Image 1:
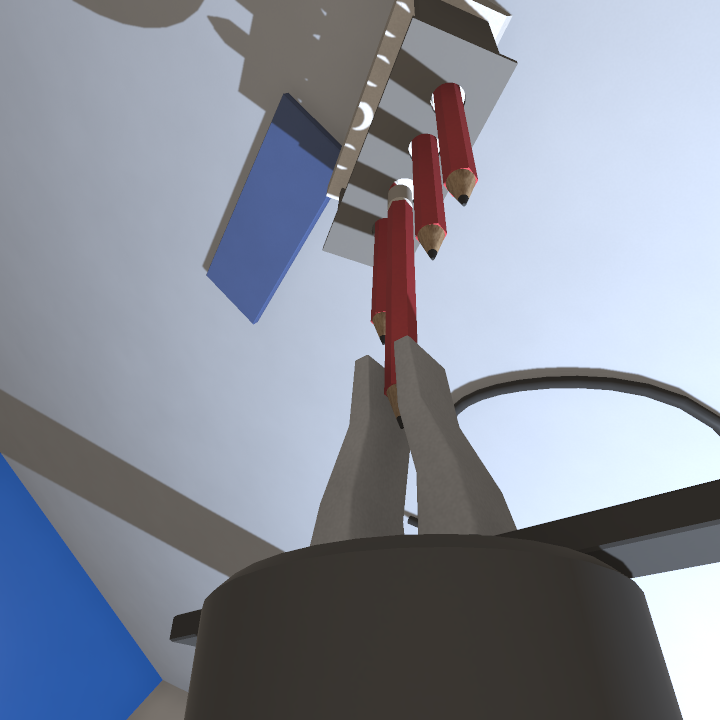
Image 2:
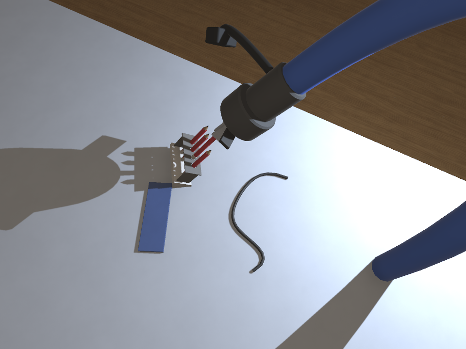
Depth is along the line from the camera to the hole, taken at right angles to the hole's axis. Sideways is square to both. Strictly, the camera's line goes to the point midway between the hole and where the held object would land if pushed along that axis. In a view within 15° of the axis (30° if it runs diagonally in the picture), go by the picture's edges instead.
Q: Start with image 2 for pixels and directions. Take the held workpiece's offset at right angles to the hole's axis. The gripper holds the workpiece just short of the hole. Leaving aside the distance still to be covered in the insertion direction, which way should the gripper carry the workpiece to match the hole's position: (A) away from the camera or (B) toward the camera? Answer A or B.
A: A

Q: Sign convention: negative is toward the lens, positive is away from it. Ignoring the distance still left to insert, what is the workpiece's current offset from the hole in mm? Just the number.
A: -1.7

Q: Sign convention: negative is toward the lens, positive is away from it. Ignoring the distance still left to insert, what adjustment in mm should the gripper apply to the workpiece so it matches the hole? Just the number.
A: 1.7
